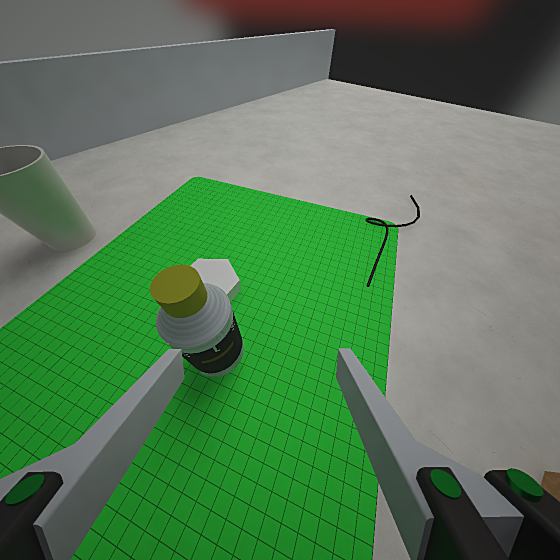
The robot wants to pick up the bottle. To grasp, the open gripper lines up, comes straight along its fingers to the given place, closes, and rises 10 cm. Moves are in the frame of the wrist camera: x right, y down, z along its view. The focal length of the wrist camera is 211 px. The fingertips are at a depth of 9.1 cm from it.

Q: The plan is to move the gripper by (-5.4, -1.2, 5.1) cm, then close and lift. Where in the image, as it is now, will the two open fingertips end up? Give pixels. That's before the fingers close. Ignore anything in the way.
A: (137, 315) and (236, 315)

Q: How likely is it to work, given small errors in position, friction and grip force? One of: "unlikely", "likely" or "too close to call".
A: too close to call

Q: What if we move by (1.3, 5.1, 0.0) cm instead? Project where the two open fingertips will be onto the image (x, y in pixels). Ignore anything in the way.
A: (214, 483) and (367, 481)

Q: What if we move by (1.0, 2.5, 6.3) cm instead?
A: (236, 363) and (327, 363)
